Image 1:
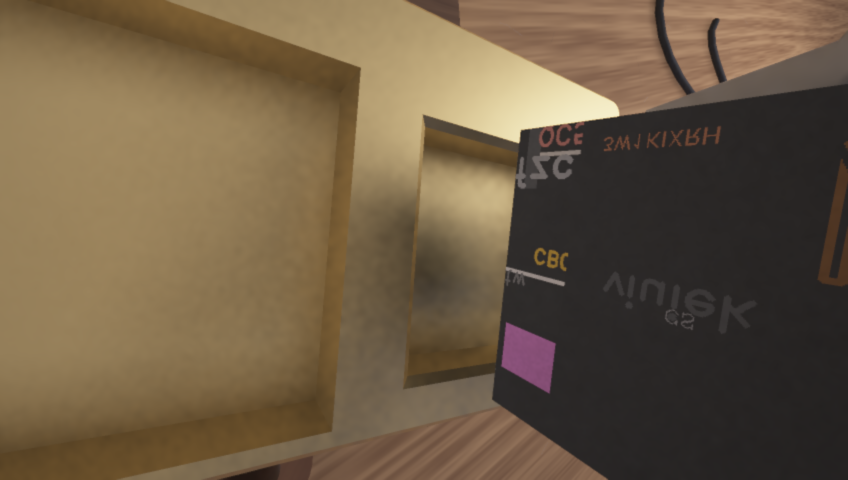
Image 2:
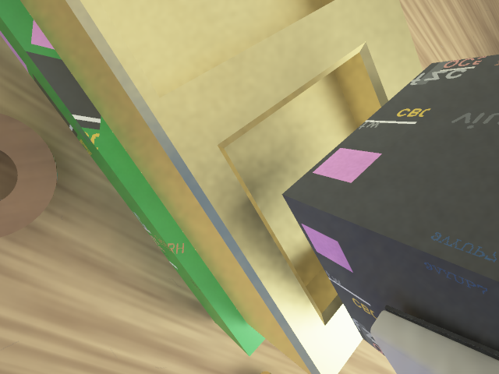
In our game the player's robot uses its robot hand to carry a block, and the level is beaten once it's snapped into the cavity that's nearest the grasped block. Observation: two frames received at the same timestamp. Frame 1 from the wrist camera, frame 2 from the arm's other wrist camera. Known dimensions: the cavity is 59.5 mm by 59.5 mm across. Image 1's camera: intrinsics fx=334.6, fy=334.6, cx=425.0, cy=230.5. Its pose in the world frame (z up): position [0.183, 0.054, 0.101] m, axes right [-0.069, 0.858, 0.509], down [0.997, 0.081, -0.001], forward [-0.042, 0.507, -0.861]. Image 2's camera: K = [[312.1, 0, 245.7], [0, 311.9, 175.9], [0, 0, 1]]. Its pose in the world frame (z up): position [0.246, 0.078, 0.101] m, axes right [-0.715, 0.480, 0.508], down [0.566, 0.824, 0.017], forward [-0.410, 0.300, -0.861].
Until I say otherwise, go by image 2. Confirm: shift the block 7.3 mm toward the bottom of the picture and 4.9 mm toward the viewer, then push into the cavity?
Not yet. That move goes the wrong way. Swing the block's rear end 10 degrees toward the top of the picture, pivoting on its leading end. Twist it 4 degrees clockwise, as seen from its rear end. Shift the block 7.3 mm toward the top of the picture and 4.9 mm toward the viewer. Then guide it straight in.
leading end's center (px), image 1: (576, 263)
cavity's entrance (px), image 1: (512, 255)
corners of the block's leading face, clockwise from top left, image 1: (519, 129), (637, 166), (612, 346), (491, 399)
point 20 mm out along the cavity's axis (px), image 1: (577, 260)
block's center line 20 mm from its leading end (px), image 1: (667, 281)
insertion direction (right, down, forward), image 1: [-0.51, 0.00, 0.86]
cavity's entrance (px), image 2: (346, 178)
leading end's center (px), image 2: (394, 206)
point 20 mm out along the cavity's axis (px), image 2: (407, 180)
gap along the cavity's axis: 13.7 mm
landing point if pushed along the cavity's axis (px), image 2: (355, 202)
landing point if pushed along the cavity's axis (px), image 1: (534, 259)

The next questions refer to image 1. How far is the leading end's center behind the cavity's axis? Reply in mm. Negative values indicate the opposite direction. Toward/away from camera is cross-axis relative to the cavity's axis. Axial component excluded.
+8.7

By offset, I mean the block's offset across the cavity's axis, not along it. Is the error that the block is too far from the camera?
Yes
